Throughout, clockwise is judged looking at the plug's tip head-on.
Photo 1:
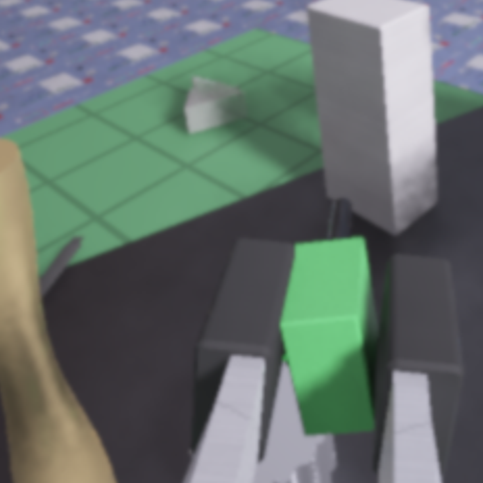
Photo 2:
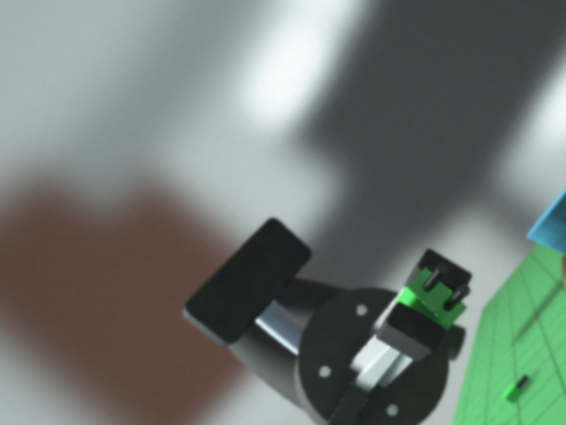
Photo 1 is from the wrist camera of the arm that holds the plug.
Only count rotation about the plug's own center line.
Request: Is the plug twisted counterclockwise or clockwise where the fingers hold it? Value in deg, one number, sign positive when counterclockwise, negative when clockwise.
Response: -14.3
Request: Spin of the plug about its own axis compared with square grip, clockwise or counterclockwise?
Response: Clockwise
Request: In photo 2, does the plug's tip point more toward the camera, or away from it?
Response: Toward
